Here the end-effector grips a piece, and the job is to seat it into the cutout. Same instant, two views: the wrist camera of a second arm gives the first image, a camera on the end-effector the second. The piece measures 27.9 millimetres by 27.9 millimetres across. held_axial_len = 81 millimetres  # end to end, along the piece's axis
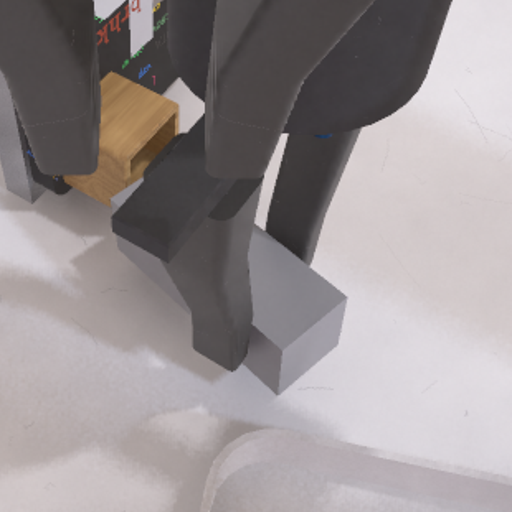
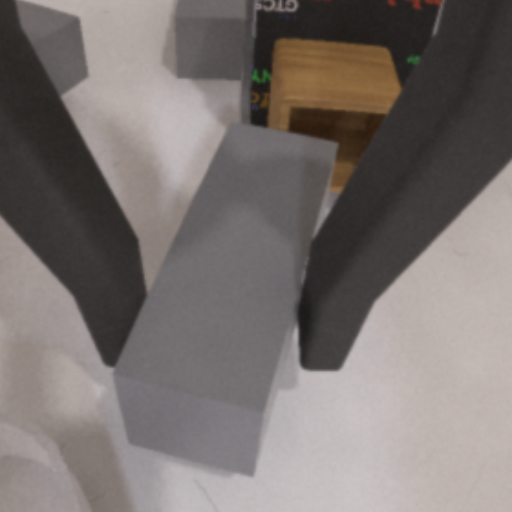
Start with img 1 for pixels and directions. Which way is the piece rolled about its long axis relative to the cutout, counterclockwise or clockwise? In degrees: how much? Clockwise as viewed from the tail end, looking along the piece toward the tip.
0°
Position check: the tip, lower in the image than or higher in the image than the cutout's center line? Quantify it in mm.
Lower, 15 mm
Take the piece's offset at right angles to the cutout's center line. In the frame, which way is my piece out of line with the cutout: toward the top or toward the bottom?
bottom
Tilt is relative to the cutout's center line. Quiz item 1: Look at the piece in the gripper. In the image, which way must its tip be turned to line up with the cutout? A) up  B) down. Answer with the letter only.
B
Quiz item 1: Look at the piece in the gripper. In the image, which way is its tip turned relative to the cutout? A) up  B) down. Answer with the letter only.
A
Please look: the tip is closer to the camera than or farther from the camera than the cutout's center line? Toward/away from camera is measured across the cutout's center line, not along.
Closer
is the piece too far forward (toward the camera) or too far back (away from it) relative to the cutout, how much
too far forward, 6 mm
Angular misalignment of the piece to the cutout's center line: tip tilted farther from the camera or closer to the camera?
Farther
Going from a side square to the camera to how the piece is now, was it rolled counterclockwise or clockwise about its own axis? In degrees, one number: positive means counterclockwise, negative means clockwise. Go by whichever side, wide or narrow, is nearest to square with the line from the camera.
-26
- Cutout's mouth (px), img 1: [153, 161]
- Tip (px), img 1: [144, 204]
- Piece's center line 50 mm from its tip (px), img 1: [242, 287]
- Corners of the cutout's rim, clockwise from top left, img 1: [175, 111], [174, 162], [132, 210], [130, 160]
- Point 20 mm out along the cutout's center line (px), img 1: [199, 185]
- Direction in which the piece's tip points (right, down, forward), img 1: [-0.64, -0.57, 0.52]
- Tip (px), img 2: [279, 173]
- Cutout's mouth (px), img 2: [336, 149]
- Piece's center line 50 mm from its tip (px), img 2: [230, 310]
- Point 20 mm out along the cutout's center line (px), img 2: [344, 200]
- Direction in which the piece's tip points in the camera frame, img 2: [0.28, -0.83, 0.48]
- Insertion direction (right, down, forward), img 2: [0.02, -0.90, 0.43]
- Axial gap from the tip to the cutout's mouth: 7 mm
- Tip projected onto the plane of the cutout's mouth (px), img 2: [278, 156]
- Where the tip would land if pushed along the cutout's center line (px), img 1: [128, 195]
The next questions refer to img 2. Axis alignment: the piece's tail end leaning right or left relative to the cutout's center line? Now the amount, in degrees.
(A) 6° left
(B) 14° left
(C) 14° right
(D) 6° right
B
